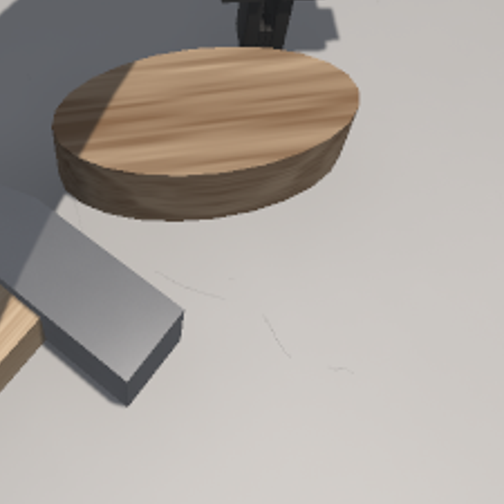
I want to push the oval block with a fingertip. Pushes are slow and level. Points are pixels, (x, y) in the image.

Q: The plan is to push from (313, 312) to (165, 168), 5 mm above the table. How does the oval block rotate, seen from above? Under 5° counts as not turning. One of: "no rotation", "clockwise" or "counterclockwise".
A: clockwise
